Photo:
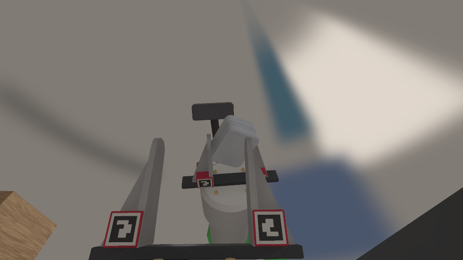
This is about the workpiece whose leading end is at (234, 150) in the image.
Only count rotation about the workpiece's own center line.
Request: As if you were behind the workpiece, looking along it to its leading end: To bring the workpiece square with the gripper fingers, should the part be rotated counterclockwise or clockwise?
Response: Clockwise
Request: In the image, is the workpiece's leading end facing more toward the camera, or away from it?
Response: Toward
